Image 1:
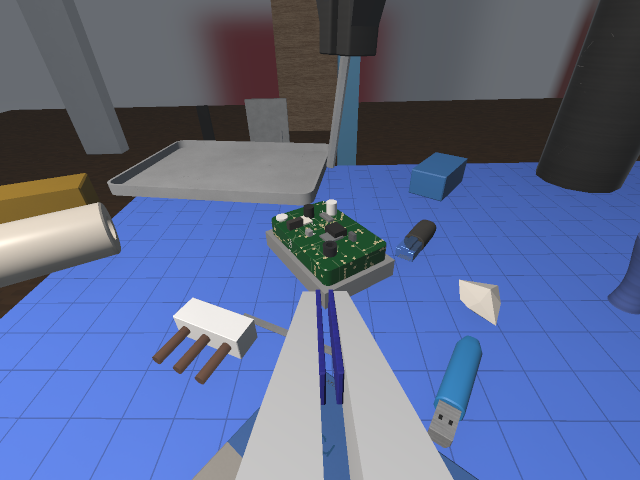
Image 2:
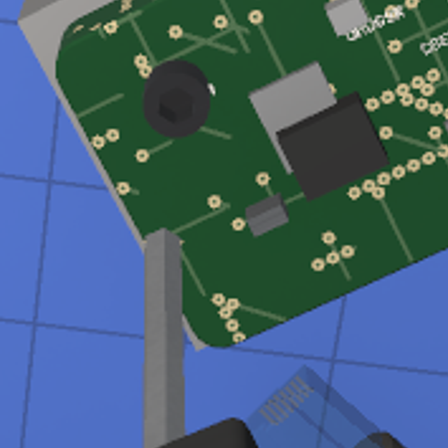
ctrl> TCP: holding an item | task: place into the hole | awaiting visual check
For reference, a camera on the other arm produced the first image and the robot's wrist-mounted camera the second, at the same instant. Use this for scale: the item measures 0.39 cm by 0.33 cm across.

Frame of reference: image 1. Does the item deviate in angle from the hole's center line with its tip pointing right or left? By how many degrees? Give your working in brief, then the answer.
Tip at (330, 167)
30 mm back along its center line: (340, 95)
If it were straight, that would be at (330, 95)
The difference has a component of 10.2 px right
At about 2.48 px/mm, that's 10.2 / 2.48 = 4.1 mm
Its tail end leans asin(4.1 / 30) = 8° that way, so its tip points left
Answer: left, 8°

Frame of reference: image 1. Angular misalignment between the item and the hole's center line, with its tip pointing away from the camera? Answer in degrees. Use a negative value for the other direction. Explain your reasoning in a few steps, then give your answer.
Tip at (330, 167)
30 mm back along its center line: (340, 95)
If it were straight, that would be at (330, 95)
The difference has a component of 0.6 px away from the camera
At about 0.46 px/mm, that's 0.6 / 0.46 = 1.3 mm
Its tail end leans asin(1.3 / 30) = 2° that way, so its tip points towards the camera
Answer: -2

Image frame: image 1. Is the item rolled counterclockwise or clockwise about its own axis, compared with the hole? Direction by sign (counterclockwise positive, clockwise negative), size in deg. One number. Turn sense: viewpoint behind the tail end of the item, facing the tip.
-2

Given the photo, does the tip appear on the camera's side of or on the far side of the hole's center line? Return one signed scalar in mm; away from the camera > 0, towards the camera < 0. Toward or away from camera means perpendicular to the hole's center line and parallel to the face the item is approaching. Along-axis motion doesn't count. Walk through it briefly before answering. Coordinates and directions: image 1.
Image 1: tip at (330, 167), hole at (329, 244)
Image 2: tip at (162, 244), hole at (176, 105)
Let g be the gap along the axis, d the offset away from image 1's camera, and s the offset to the right in image 1
s ≈ 0.4 mm
In image 1 it looks 35.4 mm out along the axis: 0.82 g + 0.58 d = 35.4
In image 2 it looks -0.7 mm across the axis (right is positive): 1.0 d - 0.09 s = -0.7
Solving: g = 43.6 mm, d = -0.7 mm
Answer: -0.7
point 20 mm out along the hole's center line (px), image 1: (329, 212)
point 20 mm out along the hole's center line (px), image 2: (173, 161)
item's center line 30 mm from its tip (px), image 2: (164, 420)
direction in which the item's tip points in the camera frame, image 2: [0.00, -0.56, 0.83]
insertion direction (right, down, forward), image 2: [0.02, -0.44, 0.90]
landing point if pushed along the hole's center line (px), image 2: (169, 108)
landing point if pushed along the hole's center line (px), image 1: (330, 245)
